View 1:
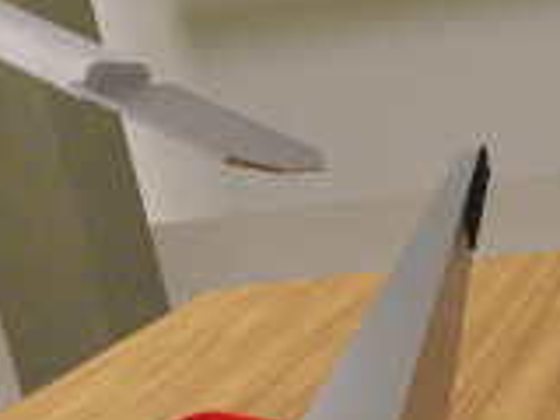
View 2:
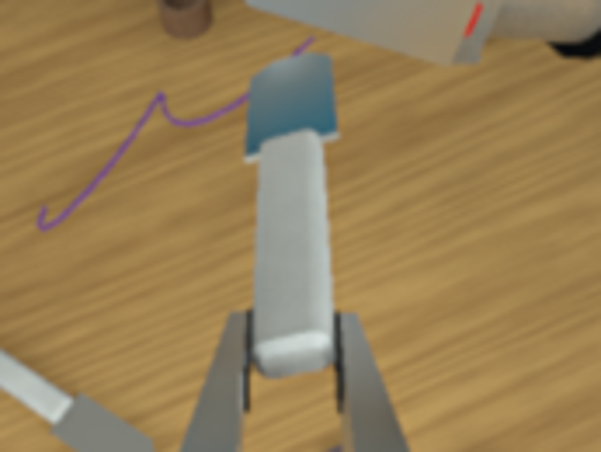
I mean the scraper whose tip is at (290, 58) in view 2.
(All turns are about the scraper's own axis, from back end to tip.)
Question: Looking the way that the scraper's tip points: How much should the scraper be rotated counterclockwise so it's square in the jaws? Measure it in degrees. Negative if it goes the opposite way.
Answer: -18
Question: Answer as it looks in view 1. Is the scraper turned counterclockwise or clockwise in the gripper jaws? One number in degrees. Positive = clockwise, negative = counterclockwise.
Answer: 18
